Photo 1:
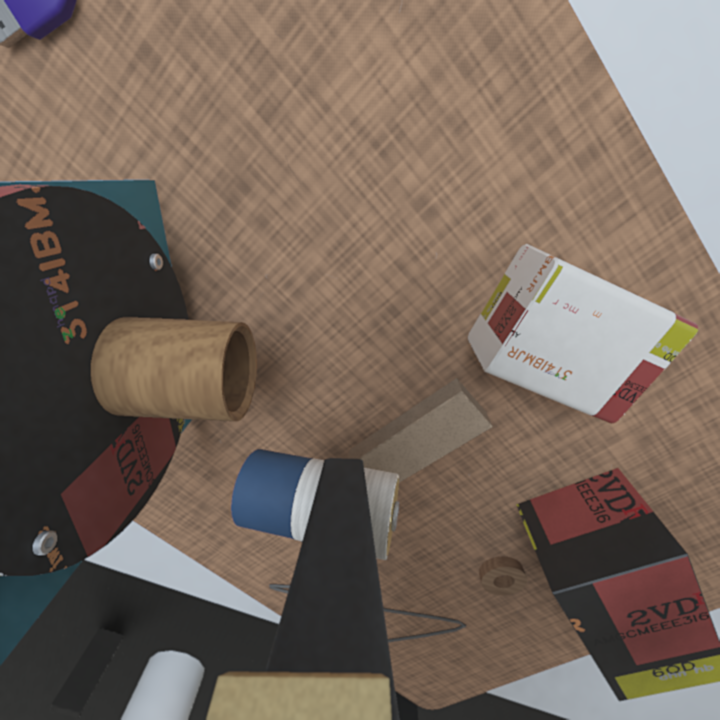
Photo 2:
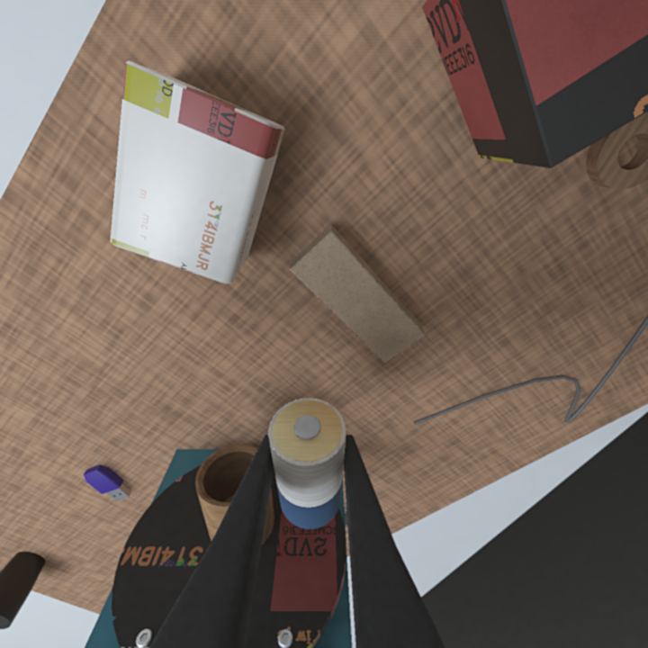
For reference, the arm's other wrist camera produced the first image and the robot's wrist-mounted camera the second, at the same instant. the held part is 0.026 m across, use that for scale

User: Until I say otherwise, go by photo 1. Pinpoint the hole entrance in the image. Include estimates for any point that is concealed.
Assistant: [241, 371]
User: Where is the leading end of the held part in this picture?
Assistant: [250, 486]
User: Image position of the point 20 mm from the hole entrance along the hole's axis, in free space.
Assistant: [299, 374]
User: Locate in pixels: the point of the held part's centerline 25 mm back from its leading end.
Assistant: [319, 500]
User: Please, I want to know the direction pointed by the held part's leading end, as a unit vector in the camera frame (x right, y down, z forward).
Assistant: [-0.97, -0.12, 0.19]
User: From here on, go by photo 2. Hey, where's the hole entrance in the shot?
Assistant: [232, 472]
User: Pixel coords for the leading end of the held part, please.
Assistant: [310, 495]
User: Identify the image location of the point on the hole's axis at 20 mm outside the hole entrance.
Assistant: [226, 442]
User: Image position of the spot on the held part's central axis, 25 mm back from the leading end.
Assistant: [309, 466]
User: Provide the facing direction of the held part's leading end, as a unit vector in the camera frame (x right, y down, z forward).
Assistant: [0.00, 0.77, 0.63]
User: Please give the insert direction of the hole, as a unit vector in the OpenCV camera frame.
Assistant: [0.00, 0.87, 0.49]
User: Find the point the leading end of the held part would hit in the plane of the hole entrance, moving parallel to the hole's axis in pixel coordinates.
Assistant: [310, 501]
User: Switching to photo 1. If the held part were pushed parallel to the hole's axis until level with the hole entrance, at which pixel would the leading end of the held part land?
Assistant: [239, 485]
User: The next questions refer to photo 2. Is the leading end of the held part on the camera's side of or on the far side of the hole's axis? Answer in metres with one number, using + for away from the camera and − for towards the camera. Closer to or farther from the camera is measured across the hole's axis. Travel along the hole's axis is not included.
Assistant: -0.023
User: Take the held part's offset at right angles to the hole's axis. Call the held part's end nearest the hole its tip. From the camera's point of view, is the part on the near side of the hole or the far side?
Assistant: The near side.
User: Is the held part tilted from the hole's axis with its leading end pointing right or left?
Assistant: right
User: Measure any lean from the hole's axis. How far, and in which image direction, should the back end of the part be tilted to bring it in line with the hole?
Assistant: 2.3° to the right
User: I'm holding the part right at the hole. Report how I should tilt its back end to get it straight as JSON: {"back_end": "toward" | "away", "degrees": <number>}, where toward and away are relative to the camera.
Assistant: {"back_end": "away", "degrees": 9.8}
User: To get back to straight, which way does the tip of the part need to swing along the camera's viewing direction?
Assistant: Toward the camera
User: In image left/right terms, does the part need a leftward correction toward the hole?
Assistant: Yes
